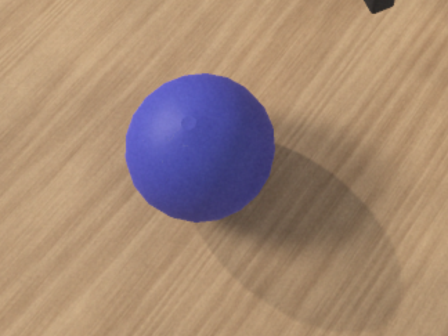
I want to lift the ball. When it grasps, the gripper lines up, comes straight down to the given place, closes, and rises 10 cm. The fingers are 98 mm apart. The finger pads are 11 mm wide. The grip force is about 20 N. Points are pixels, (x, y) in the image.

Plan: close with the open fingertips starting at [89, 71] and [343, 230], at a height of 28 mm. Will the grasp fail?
No
